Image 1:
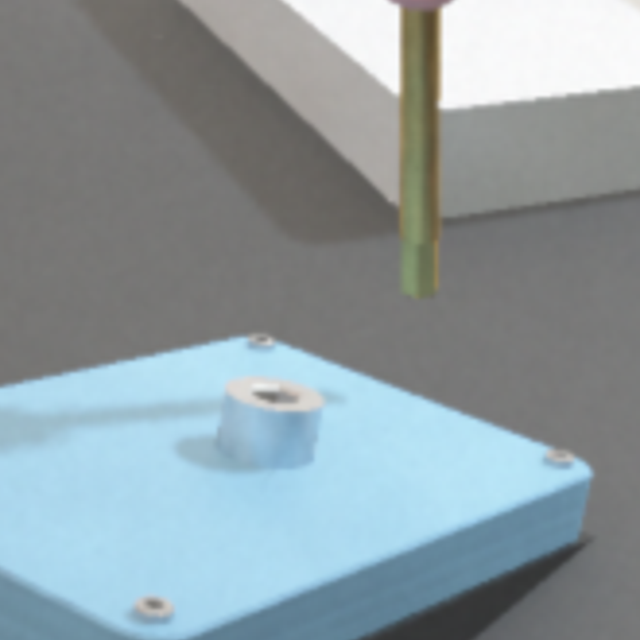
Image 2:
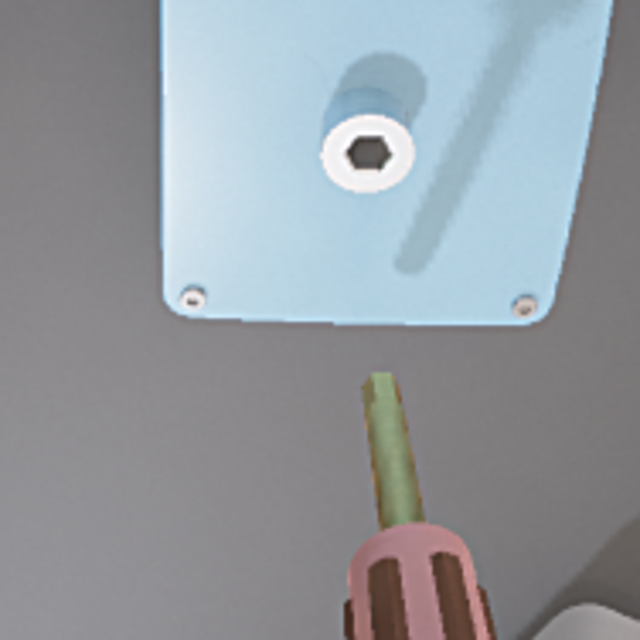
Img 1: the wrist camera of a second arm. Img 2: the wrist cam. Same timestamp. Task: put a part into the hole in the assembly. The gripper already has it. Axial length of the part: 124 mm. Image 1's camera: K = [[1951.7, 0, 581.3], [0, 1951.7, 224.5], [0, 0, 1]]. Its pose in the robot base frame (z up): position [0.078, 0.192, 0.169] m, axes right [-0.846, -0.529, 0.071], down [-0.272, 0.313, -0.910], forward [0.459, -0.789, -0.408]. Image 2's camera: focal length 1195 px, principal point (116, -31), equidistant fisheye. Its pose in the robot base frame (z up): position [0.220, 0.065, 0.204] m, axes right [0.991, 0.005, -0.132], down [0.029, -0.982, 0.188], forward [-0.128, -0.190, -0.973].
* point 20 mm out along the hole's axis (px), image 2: (375, 232)
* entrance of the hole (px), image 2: (368, 154)
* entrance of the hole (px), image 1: (274, 393)
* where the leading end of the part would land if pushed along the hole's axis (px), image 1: (410, 342)
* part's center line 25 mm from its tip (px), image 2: (392, 462)
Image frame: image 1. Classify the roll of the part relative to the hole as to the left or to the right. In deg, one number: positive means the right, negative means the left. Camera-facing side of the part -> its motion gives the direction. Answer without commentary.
0
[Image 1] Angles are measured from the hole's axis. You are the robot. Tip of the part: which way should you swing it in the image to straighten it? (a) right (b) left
b
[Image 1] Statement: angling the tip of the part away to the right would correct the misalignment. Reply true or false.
false
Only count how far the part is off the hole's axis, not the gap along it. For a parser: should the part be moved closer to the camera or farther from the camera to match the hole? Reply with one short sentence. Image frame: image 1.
It should be moved closer to the camera.
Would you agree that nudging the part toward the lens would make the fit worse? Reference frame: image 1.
No
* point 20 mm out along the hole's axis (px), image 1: (298, 260)
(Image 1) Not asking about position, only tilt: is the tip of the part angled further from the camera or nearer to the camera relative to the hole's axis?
further
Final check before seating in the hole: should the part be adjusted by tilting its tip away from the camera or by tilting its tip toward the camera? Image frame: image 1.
It should be adjusted by tilting its tip 14° toward the camera.
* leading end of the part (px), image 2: (380, 386)
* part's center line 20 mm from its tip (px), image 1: (420, 178)
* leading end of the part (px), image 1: (419, 290)
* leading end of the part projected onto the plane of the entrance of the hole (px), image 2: (377, 351)
